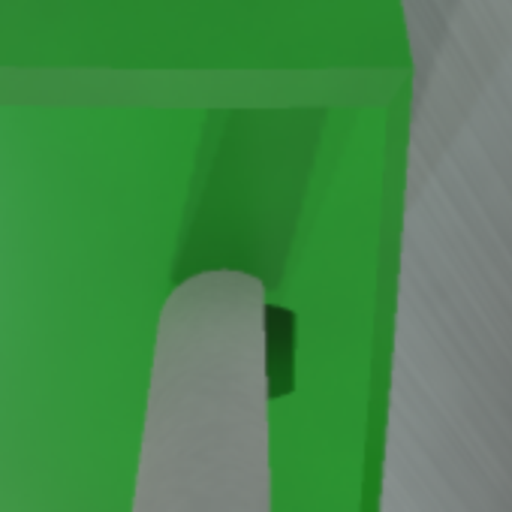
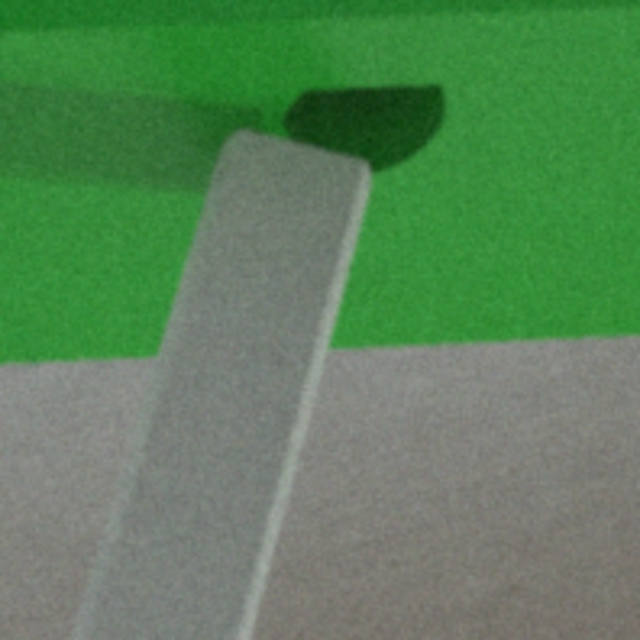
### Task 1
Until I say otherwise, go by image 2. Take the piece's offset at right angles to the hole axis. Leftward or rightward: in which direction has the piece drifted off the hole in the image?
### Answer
Leftward
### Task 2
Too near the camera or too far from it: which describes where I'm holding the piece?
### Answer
Too far from it.
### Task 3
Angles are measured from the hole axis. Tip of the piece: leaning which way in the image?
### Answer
Right
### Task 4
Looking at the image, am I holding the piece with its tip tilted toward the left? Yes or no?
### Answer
No
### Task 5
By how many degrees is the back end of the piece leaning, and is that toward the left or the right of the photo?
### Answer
20°, toward the left.
